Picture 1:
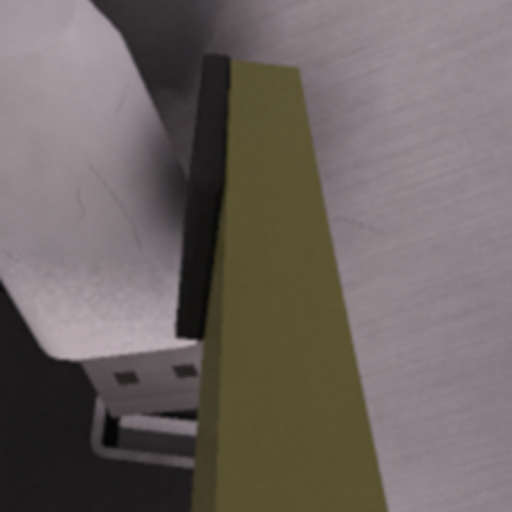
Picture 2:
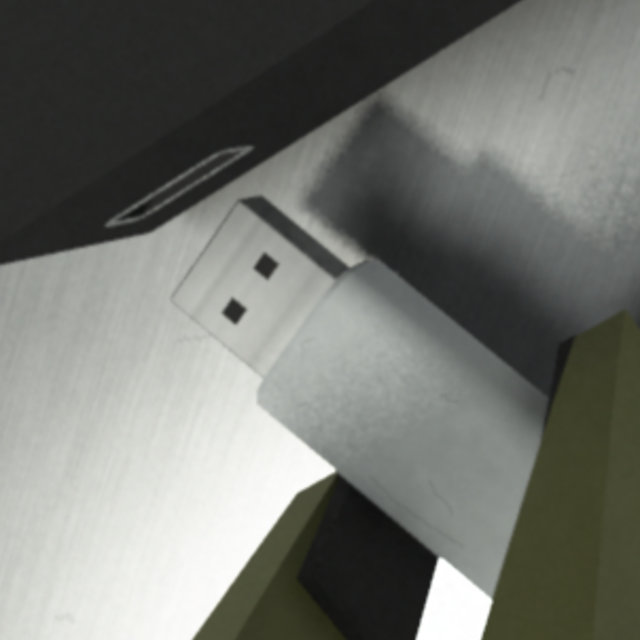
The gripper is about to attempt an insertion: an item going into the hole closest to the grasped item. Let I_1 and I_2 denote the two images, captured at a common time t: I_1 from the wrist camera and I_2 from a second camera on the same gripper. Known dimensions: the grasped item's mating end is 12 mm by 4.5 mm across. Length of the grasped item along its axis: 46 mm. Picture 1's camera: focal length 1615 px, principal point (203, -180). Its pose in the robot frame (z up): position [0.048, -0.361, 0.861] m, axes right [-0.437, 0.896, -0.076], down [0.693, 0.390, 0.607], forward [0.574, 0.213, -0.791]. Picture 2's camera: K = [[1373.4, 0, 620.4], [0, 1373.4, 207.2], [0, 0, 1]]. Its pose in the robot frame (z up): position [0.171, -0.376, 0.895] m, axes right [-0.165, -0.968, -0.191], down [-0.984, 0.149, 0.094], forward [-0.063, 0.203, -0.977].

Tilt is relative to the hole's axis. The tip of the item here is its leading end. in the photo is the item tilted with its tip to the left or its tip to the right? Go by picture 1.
right
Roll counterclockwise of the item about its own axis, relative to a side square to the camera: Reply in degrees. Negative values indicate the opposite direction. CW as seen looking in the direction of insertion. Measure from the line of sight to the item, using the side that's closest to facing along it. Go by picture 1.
-29
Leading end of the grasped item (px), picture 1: (178, 389)
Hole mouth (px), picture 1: (172, 430)
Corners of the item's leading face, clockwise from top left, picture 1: (117, 374), (245, 359), (242, 404), (111, 419)
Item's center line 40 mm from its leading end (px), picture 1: (15, 80)
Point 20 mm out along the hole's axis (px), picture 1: (191, 296)
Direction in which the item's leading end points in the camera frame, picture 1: [0.29, 0.77, 0.57]
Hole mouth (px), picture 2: (179, 185)
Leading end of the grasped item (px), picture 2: (214, 246)
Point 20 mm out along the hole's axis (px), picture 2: (287, 374)
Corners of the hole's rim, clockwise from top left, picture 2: (112, 221), (220, 153), (246, 150), (141, 216)
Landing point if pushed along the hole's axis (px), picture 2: (180, 185)
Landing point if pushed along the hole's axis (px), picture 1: (172, 429)
